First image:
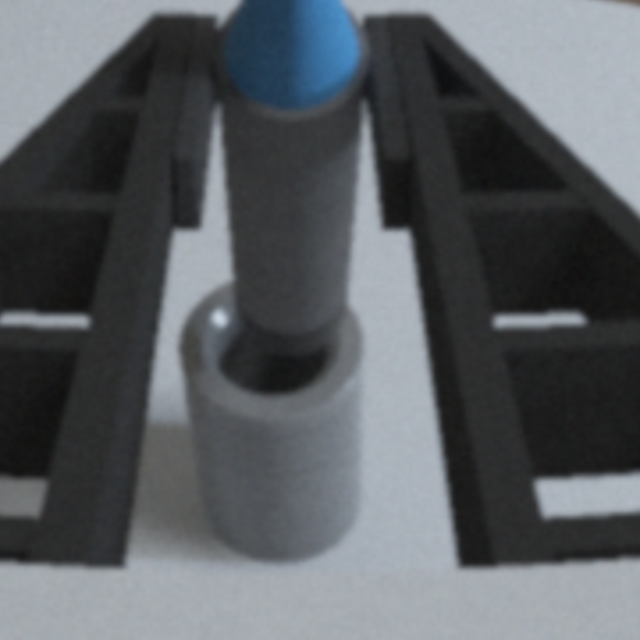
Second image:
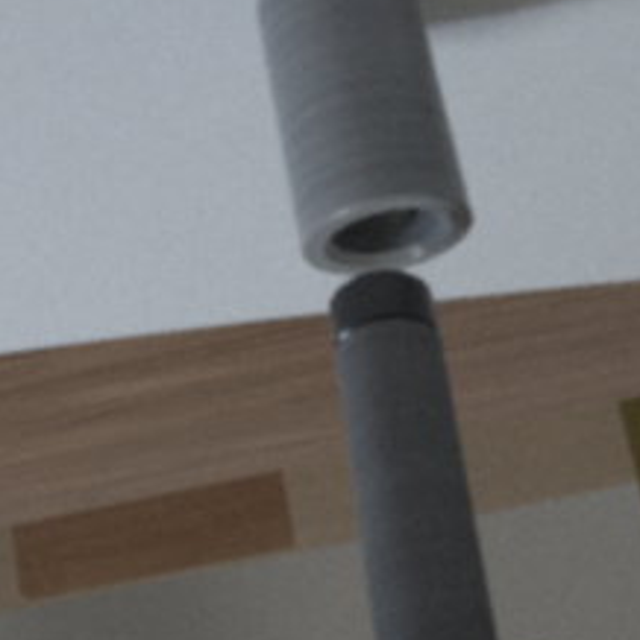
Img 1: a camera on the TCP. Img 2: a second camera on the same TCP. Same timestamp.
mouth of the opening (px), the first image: (271, 342)
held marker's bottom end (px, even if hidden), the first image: (290, 306)
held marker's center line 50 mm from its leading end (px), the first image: (291, 134)
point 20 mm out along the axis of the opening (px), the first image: (265, 253)
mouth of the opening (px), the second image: (388, 238)
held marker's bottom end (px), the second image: (379, 297)
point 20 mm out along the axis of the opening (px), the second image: (416, 366)
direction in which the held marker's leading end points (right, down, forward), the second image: [-0.16, -0.86, 0.49]
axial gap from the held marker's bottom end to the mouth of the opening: 8.7 mm
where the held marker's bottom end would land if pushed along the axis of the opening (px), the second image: (368, 242)
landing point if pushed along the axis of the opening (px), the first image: (292, 343)
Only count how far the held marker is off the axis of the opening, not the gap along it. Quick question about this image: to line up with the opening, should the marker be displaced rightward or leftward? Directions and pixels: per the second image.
It should be displaced rightward.
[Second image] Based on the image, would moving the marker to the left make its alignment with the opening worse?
Yes
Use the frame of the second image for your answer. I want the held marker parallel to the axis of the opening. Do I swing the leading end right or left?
left
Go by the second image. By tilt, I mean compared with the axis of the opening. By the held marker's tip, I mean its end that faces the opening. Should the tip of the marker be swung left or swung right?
It should be swung left.
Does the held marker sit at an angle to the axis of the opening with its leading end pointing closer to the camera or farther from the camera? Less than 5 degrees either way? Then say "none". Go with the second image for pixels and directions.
farther
